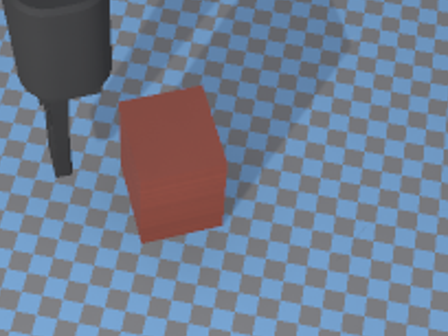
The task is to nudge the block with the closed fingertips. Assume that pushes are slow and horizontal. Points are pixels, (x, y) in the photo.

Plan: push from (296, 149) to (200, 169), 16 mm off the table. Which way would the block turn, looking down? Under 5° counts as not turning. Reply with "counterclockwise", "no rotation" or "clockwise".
no rotation

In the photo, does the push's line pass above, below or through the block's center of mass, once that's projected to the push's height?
Through it

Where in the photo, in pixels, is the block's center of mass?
(171, 165)

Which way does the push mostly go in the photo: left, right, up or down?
left
